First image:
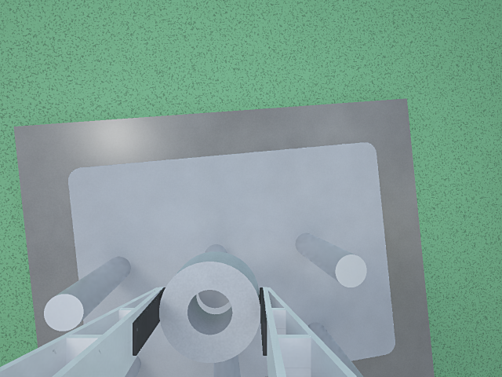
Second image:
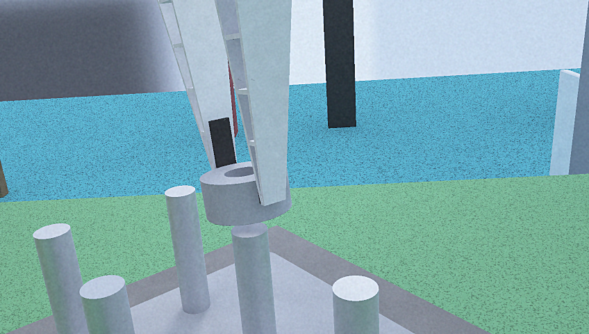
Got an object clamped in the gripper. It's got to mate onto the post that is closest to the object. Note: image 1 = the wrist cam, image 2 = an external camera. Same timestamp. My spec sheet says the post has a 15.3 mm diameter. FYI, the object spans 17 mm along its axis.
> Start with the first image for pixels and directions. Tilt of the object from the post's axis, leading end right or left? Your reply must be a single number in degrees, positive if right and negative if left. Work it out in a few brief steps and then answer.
Leading end at (215, 294)
10 mm back along its center line: (212, 304)
If it were straight, that would be at (215, 304)
The difference has a component of 3.2 px left
At about 2.69 px/mm, that's 3.2 / 2.69 = 1.2 mm
Its back end leans asin(1.2 / 10) = 7° that way, so its leading end points right
So: 7

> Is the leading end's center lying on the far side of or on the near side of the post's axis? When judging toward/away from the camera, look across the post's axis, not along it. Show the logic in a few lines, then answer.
The first image: leading end at (215, 294), post at (215, 290)
The second image: leading end at (249, 210), post at (249, 229)
Let g be the gap along the axis, d the offset away from the first image's camera, and s the offset to the right in the first image
s ≈ -0.1 mm
In the first image it looks 1.7 mm out along the axis: 0.32 g + 0.95 d = 1.7
In the second image it looks 7.7 mm out along the axis: 0.9 g - 0.19 d - 0.39 s = 7.7
Solving: g = 8.3 mm, d = -1.0 mm
So: Near side

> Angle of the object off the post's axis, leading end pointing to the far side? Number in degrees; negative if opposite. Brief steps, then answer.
Leading end at (215, 294)
10 mm back along its center line: (212, 304)
If it were straight, that would be at (215, 304)
The difference has a component of 0.1 px to the far side
At about 2.68 px/mm, that's 0.1 / 2.68 = 0.0 mm
Its back end leans asin(0.0 / 10) = 0° that way
So: 0

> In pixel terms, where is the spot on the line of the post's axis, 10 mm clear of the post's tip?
(215, 299)

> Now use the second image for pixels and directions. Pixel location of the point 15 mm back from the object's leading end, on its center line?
(244, 175)

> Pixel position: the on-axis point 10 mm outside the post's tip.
(247, 207)

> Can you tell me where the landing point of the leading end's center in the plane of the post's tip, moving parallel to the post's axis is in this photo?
(251, 228)

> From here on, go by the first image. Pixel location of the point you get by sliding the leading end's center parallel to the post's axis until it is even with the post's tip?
(215, 288)
